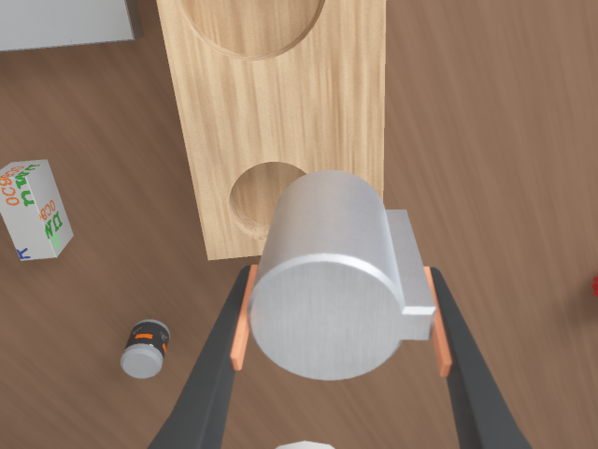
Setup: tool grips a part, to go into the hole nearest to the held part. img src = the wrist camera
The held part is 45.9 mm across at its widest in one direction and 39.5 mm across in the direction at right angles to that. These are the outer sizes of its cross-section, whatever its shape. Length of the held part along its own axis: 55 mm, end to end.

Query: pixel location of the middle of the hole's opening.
(274, 204)

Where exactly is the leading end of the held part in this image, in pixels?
(329, 221)

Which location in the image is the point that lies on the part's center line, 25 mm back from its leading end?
(328, 258)

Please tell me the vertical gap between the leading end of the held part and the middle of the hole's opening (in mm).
46.1 mm

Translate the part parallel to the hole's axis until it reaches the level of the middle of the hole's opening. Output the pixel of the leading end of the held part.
(316, 173)

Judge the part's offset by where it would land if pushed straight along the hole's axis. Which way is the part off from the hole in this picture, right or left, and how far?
Right, 20.8 mm

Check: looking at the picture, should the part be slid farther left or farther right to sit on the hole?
Farther left

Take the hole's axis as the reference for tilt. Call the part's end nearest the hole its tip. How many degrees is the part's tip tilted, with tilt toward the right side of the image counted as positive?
8°

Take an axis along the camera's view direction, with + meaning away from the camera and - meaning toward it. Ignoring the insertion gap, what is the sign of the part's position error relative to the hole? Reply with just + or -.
-

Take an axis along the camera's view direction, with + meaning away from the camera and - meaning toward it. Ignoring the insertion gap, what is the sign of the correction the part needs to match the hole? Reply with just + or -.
+

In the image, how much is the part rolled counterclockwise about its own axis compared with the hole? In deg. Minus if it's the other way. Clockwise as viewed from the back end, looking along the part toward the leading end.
-2

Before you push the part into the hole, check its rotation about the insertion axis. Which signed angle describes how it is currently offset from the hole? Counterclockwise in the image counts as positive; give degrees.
-2°
